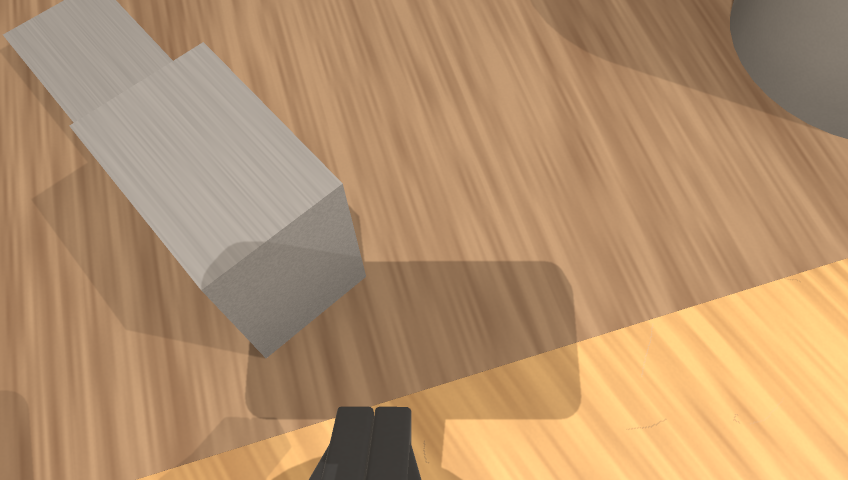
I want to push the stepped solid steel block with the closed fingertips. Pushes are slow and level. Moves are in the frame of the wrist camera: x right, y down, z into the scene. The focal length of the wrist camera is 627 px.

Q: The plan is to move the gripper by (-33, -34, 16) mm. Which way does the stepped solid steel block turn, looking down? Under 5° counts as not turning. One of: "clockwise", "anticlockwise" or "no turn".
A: no turn

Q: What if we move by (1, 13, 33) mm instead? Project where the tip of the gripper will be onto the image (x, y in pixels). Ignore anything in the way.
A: (390, 440)

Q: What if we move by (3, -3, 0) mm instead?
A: (393, 412)

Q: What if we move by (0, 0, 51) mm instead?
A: (390, 367)

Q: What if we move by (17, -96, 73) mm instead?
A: (451, 24)

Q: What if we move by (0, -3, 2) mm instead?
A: (375, 406)

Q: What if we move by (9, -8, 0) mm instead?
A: (423, 383)
